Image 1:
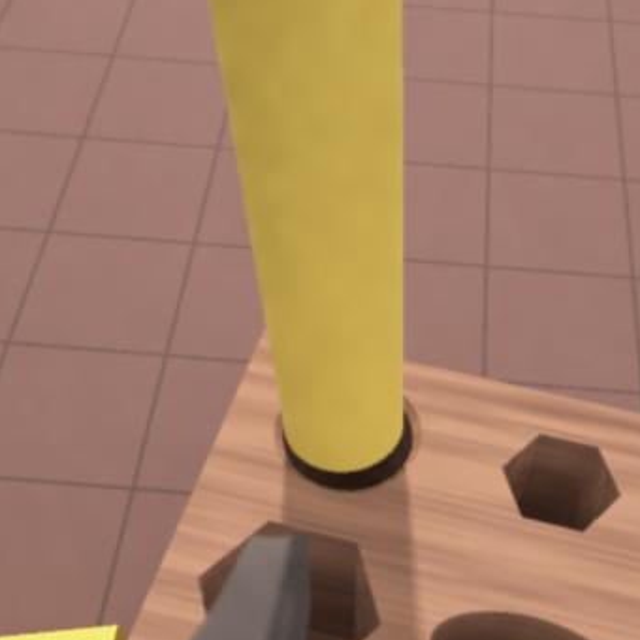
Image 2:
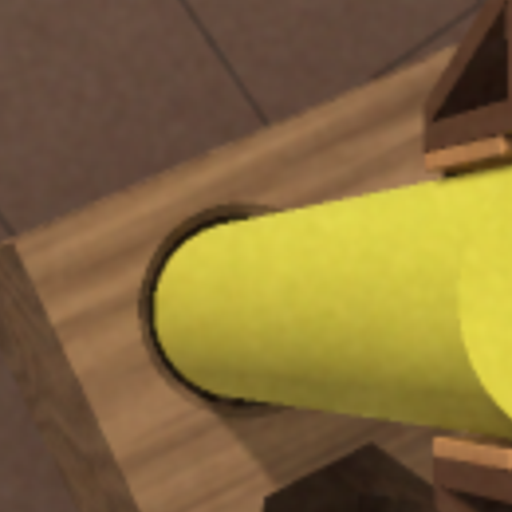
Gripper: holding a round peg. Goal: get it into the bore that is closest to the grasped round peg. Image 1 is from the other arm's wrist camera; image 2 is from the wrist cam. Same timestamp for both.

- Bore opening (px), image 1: [348, 431]
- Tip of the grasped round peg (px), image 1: [343, 422]
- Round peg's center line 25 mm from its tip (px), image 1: [335, 323]
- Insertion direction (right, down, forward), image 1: [-0.04, 0.52, 0.86]
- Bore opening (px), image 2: [245, 310]
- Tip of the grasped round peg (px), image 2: [241, 310]
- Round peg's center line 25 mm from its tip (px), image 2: [293, 308]
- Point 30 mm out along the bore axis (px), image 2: [323, 302]
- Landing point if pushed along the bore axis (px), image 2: [237, 310]
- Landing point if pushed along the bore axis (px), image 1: [343, 428]
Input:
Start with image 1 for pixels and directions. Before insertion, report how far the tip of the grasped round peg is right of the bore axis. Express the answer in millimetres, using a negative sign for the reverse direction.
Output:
-0.8
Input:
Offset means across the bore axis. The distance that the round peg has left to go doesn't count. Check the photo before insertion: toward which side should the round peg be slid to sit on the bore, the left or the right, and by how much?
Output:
The right, 0.8 mm
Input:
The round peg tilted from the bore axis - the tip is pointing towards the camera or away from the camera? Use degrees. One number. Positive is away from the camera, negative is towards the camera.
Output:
-1
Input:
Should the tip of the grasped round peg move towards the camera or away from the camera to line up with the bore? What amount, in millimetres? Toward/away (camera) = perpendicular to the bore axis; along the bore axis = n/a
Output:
0.6 mm towards
